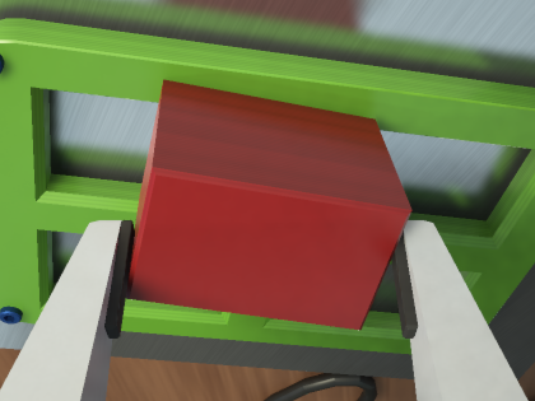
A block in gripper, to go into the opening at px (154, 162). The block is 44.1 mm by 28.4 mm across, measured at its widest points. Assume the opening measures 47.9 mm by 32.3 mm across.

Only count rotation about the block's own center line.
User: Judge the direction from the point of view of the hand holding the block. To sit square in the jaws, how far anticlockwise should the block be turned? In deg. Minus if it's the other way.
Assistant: 13.9
